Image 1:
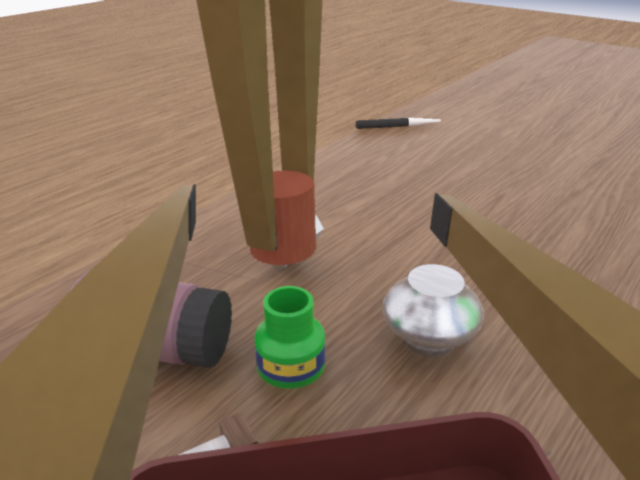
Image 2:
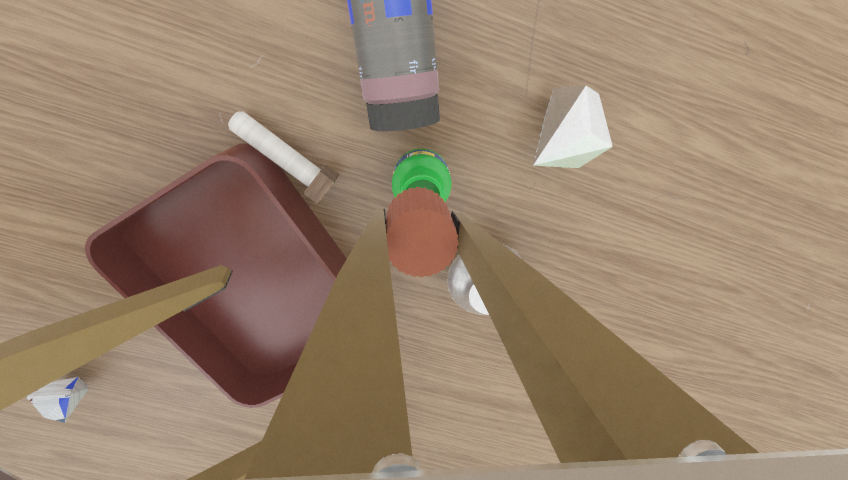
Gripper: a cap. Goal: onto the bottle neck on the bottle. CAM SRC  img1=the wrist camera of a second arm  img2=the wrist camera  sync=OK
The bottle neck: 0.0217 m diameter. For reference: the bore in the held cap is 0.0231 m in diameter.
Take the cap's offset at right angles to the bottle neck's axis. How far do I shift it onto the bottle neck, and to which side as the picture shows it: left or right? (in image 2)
2 mm to the right
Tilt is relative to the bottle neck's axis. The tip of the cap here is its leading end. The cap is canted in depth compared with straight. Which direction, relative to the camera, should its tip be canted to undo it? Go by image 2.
Toward the camera
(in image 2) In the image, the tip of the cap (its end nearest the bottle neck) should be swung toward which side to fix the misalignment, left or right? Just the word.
right
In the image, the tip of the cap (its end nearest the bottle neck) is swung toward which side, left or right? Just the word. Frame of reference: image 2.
left
